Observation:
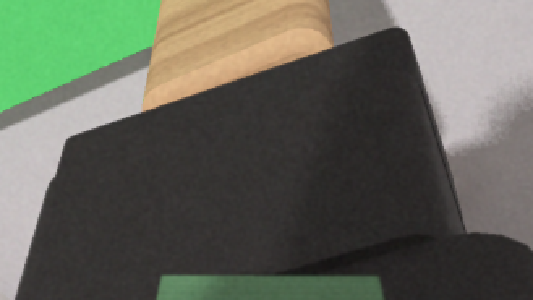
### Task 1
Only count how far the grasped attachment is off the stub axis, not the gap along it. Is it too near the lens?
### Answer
Yes
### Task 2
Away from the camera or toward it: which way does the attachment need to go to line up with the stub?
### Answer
away
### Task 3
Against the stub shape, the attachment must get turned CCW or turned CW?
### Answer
CCW
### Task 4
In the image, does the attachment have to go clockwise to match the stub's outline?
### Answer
No.
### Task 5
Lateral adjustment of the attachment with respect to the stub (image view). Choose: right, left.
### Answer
Left
